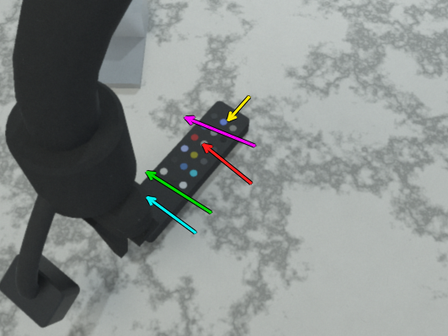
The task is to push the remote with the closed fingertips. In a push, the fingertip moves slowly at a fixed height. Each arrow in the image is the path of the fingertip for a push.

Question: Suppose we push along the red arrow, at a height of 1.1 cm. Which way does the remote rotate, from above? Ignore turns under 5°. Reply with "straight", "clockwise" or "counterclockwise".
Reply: counterclockwise
